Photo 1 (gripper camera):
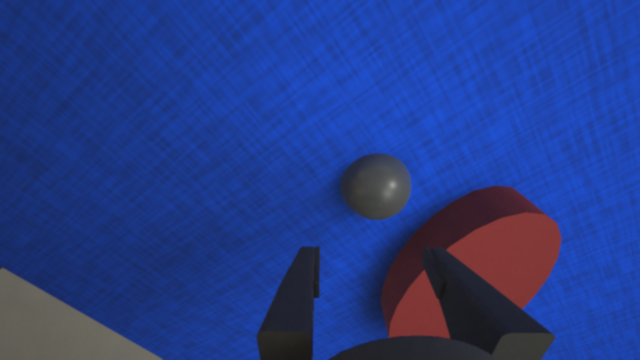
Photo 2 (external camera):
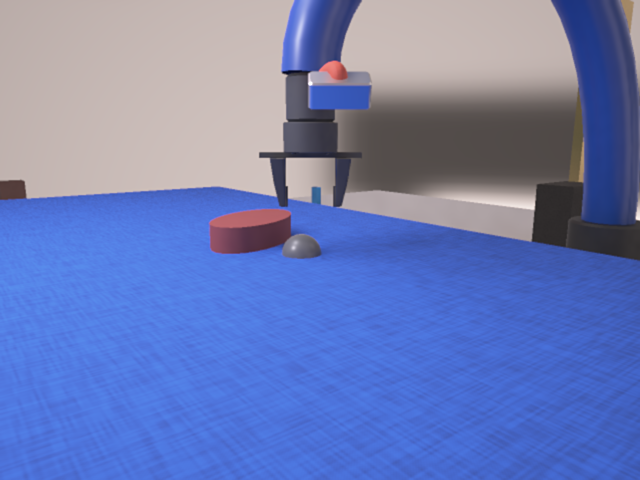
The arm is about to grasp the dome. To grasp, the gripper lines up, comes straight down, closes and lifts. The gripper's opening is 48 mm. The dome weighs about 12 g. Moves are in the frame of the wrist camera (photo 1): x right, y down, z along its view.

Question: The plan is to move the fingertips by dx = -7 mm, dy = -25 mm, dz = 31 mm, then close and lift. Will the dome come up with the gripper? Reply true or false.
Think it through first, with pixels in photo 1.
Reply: Open fingertips: (306, 195) and (389, 196)
Their height above the table: 11 mm
Way in: a finger hits the dome at (394, 201).
Answer: false

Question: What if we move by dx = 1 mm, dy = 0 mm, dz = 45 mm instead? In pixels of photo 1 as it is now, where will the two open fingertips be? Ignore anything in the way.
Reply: (321, 234) and (397, 234)

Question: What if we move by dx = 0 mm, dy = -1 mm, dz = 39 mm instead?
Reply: (319, 234) and (398, 234)

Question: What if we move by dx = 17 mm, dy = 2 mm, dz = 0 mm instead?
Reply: (355, 257) and (457, 257)

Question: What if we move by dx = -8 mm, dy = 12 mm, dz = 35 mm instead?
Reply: (306, 257) and (387, 257)
